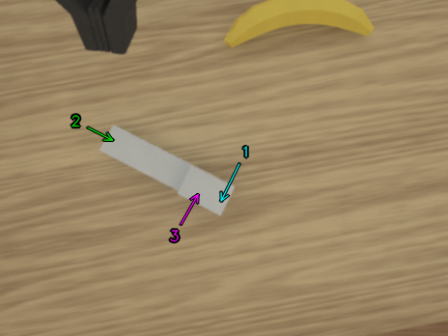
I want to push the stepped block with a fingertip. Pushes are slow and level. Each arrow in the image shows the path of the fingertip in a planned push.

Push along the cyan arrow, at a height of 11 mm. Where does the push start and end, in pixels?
From (239, 163) to (221, 200)

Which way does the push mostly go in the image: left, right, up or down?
down

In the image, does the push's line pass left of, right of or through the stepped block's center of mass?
Right of it

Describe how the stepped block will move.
It slides, and turns clockwise by about 25° (seen from above).
